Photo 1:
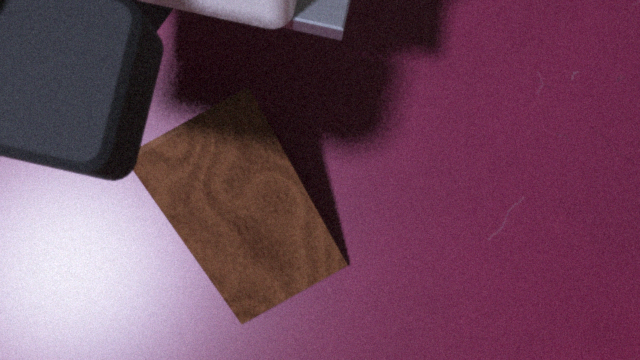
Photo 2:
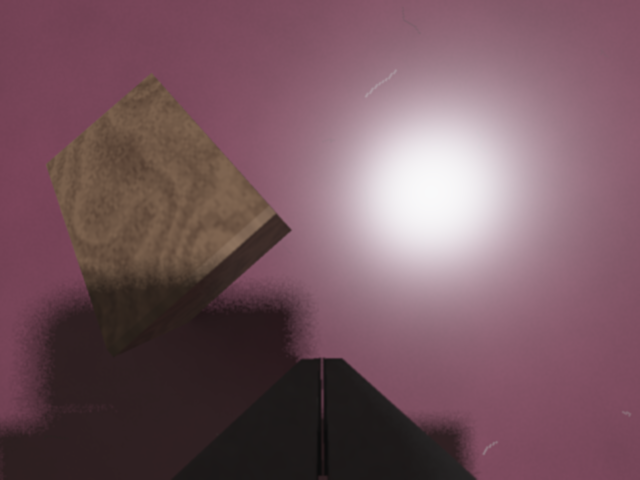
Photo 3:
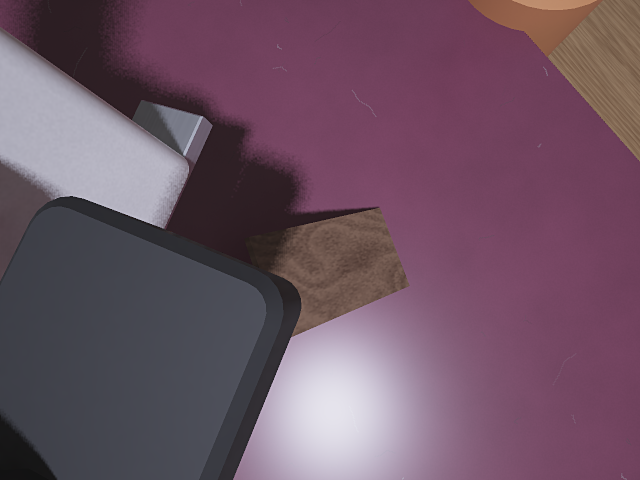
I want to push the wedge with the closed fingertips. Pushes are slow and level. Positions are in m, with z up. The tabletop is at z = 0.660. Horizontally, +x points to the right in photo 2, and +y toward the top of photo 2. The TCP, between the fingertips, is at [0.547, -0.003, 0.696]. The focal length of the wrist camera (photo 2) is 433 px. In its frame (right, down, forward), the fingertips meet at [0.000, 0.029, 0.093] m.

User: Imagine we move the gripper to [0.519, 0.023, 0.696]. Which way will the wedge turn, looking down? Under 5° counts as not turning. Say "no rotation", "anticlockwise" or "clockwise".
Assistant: no rotation

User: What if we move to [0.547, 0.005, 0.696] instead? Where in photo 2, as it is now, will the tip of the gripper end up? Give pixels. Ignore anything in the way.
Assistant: [322, 334]
